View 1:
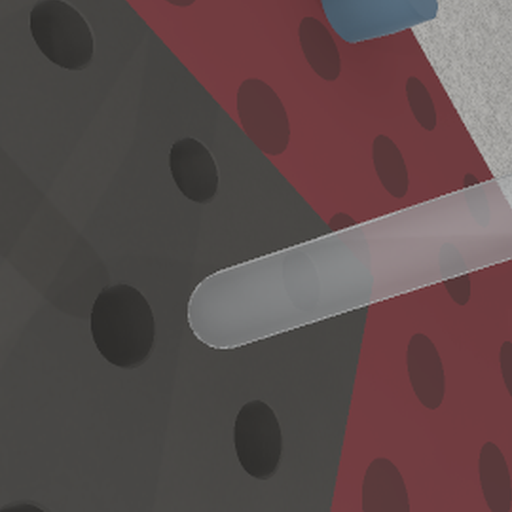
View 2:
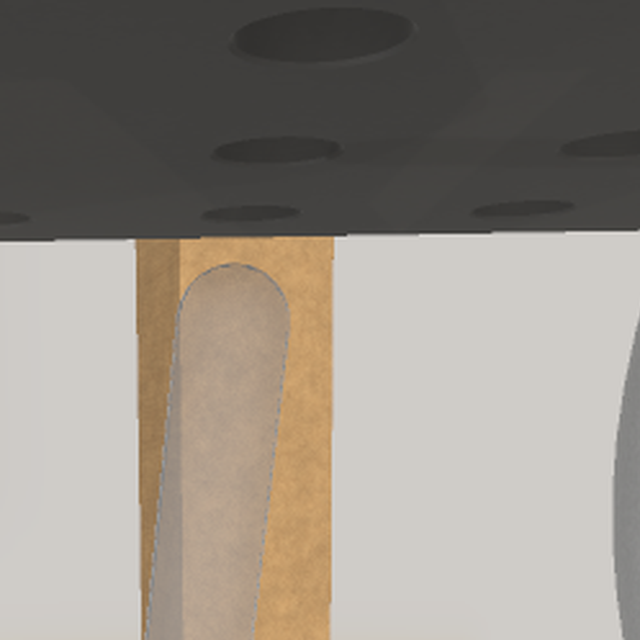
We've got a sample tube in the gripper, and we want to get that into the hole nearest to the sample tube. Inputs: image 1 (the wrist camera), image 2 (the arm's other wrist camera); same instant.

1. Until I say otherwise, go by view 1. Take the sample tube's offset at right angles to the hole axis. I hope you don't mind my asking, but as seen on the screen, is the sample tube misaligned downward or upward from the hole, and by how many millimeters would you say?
Downward, 2.6 mm
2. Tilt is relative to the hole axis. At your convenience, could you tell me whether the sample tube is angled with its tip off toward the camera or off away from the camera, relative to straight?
Toward
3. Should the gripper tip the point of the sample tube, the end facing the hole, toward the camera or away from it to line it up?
Away from it
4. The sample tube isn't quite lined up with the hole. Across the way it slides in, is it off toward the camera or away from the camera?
away
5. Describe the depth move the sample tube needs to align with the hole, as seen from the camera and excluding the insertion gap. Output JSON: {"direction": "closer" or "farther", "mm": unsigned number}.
{"direction": "closer", "mm": 2.1}
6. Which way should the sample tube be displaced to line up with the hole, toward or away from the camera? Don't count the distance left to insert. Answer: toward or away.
toward
